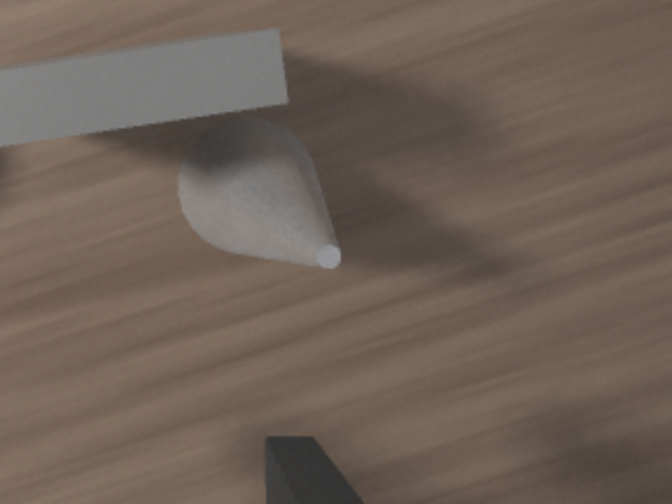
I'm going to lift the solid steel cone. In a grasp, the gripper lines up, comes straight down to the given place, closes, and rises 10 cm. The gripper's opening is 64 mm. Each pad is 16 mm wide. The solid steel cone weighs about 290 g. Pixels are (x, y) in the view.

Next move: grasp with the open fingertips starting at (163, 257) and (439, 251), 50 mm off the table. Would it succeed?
Yes
